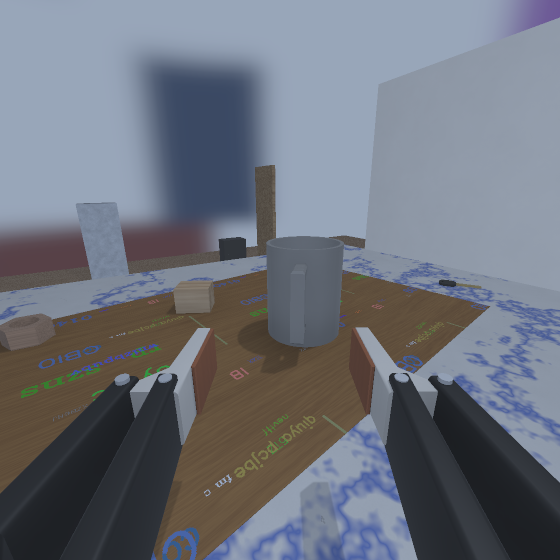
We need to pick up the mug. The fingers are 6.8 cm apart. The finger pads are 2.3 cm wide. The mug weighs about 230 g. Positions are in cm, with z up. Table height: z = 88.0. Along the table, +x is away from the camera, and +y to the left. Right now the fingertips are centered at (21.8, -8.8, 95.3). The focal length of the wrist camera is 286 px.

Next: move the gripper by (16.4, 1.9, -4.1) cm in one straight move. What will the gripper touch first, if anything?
The mug

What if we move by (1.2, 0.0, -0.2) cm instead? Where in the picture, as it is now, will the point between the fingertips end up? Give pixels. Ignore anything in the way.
(282, 339)

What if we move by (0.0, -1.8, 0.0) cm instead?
(317, 348)
